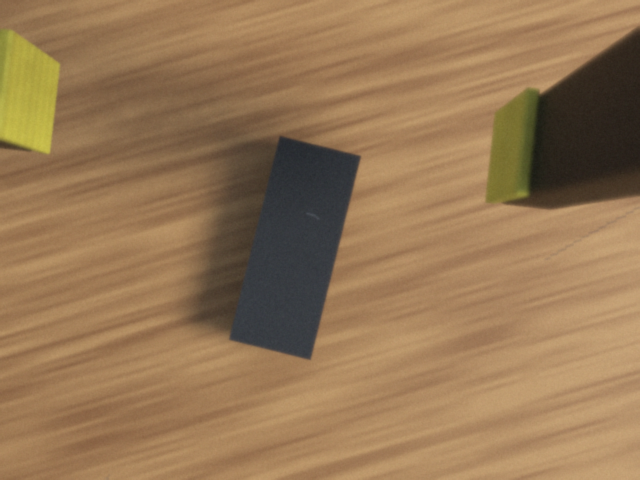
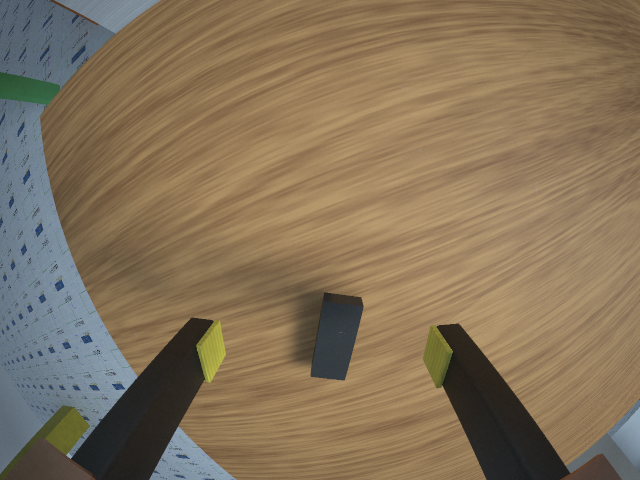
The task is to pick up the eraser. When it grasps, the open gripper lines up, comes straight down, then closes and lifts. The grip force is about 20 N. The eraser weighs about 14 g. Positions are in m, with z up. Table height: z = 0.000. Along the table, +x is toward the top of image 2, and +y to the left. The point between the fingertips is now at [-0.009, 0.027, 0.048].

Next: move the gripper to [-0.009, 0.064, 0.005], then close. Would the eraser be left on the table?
Yes

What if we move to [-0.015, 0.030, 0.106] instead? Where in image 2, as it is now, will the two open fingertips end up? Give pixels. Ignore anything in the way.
[164, 439] and [461, 452]

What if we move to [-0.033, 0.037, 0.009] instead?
[234, 334] and [385, 340]
